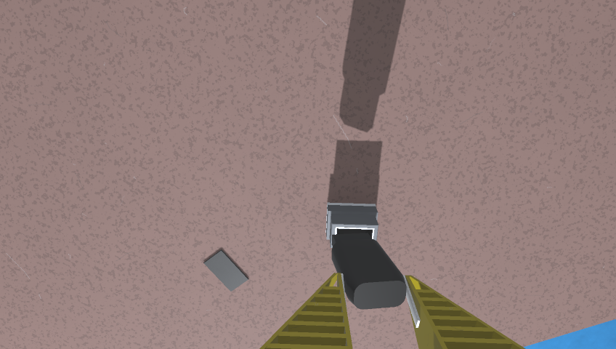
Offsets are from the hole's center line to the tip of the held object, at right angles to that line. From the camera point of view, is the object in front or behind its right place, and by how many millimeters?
In front, 4 mm
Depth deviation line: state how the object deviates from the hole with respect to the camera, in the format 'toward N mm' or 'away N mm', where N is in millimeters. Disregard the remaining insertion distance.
toward 4 mm
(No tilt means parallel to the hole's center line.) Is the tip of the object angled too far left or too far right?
Too far left
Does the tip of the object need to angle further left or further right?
Further right
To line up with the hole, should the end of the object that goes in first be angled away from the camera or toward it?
toward
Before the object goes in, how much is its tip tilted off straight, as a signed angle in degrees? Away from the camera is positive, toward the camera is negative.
+3.6°
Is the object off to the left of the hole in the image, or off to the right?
It's off to the left.
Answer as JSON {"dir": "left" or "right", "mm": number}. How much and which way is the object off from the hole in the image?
{"dir": "left", "mm": 3}
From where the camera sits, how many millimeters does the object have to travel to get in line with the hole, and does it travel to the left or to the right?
3 mm, to the right
